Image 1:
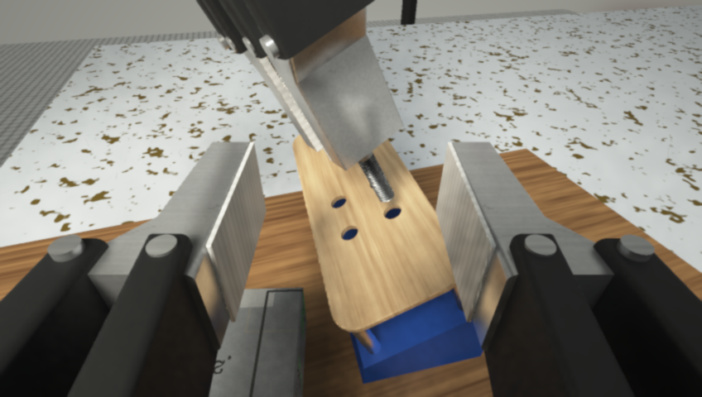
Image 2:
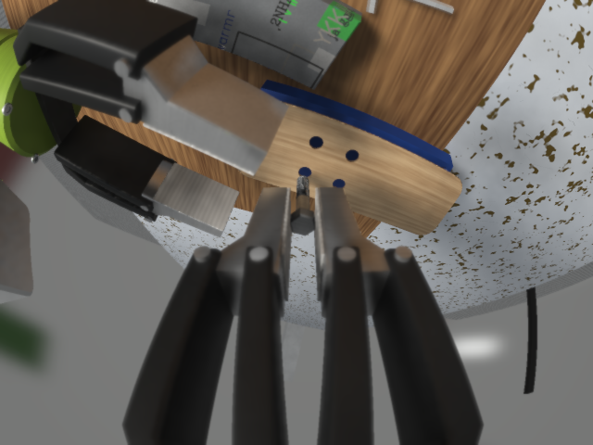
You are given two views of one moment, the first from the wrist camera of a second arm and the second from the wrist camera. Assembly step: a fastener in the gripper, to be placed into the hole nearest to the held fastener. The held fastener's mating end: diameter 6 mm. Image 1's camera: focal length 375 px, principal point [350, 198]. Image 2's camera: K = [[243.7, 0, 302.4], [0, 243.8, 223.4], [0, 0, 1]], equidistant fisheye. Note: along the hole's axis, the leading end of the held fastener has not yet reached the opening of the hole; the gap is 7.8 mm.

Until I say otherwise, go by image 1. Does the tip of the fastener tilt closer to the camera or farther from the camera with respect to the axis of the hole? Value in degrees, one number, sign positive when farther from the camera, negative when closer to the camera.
-5.3

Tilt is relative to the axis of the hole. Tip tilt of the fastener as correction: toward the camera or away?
As correction, the tip should be tilted 5.3° away from the camera.

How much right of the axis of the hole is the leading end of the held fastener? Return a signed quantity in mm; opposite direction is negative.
1

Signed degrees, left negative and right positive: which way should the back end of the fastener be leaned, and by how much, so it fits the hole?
+2.3°

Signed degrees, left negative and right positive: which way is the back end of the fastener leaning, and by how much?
-2.3°
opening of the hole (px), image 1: [392, 211]
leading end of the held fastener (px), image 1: [387, 197]
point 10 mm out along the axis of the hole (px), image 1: [383, 193]
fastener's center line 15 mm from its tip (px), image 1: [369, 165]
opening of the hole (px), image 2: [304, 172]
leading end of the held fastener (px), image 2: [302, 180]
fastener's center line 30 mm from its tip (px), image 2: [302, 215]
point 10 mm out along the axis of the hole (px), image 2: [303, 181]
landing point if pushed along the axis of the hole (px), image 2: [304, 173]
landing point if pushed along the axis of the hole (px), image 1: [393, 211]
